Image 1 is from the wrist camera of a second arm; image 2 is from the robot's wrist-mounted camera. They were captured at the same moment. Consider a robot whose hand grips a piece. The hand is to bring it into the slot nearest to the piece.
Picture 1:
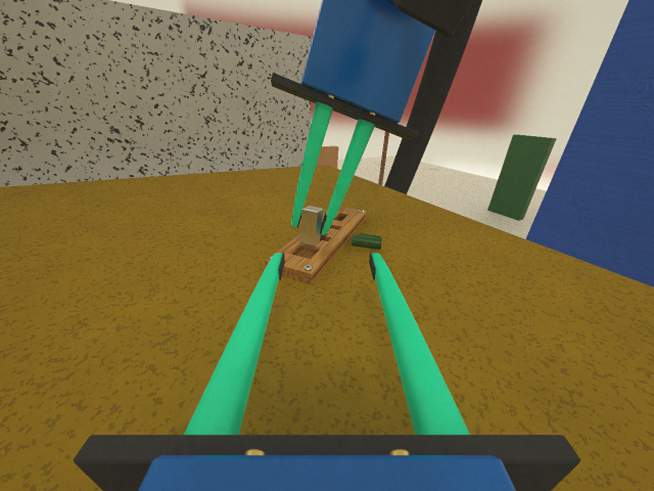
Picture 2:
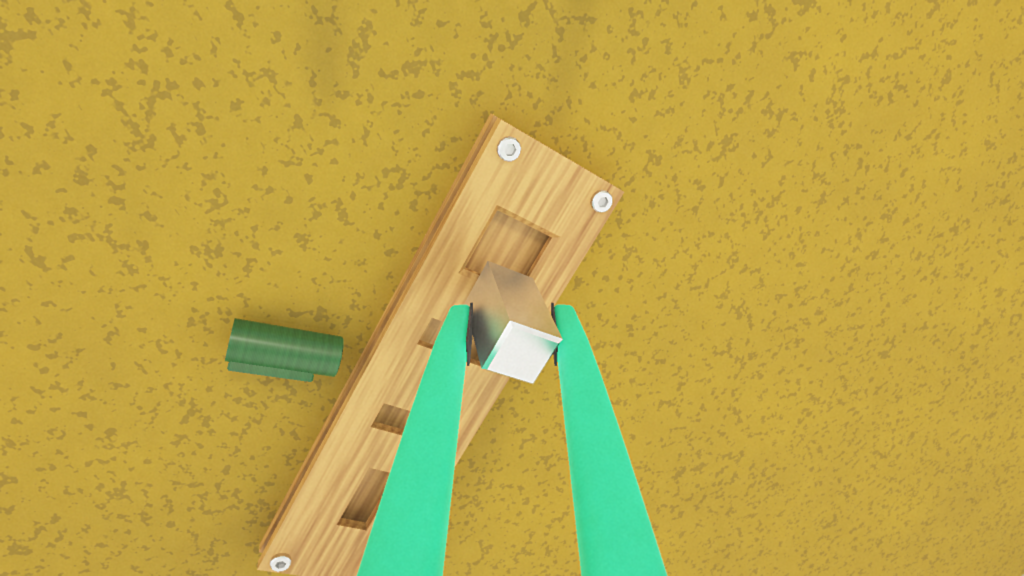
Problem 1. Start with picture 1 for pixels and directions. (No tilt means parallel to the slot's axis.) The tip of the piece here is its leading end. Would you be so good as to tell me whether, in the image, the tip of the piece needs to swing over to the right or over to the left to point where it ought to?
It needs to swing 5° over to the right.

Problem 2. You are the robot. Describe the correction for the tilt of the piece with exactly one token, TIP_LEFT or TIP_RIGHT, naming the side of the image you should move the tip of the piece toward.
TIP_RIGHT

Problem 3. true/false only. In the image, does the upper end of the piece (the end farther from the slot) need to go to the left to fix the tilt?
true

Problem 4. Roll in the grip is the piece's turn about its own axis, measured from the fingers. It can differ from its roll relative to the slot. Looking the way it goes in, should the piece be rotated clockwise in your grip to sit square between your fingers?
No

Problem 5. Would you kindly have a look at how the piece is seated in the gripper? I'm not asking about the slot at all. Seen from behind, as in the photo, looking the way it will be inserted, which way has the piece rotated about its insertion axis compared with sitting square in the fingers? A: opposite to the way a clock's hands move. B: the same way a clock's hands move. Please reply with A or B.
B

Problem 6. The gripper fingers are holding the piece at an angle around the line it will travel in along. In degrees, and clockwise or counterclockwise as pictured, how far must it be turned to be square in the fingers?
29 degrees, counterclockwise

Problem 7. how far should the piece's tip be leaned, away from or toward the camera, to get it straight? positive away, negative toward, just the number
+5°

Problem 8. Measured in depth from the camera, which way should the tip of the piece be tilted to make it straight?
Away from the camera

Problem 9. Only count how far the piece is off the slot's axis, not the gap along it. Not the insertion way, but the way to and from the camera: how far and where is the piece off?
9 mm too far from the camera

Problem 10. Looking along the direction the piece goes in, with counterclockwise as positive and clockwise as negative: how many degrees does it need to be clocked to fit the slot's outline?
-4°

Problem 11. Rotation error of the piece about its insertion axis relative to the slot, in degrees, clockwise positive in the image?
-4

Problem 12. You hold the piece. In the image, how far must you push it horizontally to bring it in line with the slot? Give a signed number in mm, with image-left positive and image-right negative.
+4 mm

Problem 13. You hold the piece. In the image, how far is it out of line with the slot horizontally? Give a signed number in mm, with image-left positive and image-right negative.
-4 mm
